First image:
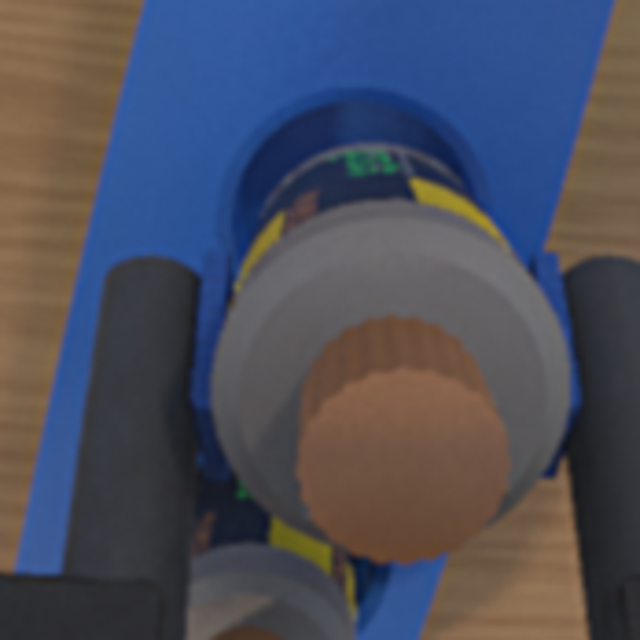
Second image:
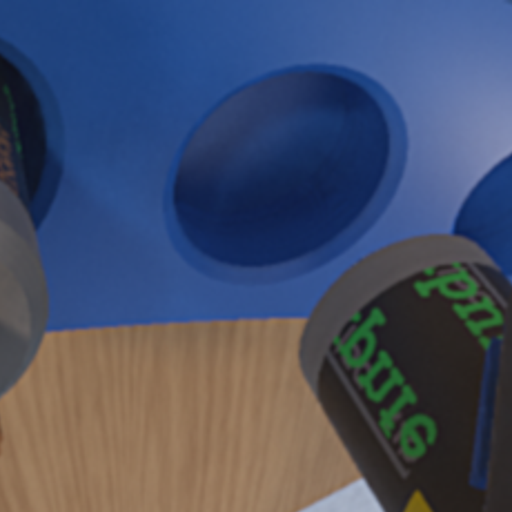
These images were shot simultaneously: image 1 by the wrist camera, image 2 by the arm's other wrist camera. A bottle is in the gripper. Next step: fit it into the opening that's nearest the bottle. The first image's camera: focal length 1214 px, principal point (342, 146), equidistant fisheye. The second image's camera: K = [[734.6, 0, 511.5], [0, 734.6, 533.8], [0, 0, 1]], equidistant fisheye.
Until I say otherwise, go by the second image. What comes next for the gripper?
It's lined up and straight, so slide it straight in.
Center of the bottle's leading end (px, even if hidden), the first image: (370, 258)
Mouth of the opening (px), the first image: (355, 226)
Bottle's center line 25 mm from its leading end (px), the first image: (380, 319)
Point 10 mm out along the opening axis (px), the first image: (357, 240)
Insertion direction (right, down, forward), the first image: [-0.01, -0.11, 0.99]
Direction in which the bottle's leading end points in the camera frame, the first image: [-0.01, -0.12, 0.99]
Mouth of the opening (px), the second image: (290, 182)
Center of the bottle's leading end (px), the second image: (392, 311)
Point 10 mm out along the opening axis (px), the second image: (318, 221)
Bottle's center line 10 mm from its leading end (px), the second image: (434, 370)
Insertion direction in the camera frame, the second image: [-0.54, -0.78, 0.32]
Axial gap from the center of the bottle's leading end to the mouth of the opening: 28 mm
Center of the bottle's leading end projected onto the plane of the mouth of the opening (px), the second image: (300, 186)
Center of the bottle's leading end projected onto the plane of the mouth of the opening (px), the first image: (363, 213)
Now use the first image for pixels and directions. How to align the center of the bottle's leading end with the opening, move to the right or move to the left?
Left
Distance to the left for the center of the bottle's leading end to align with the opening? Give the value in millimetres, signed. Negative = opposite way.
1
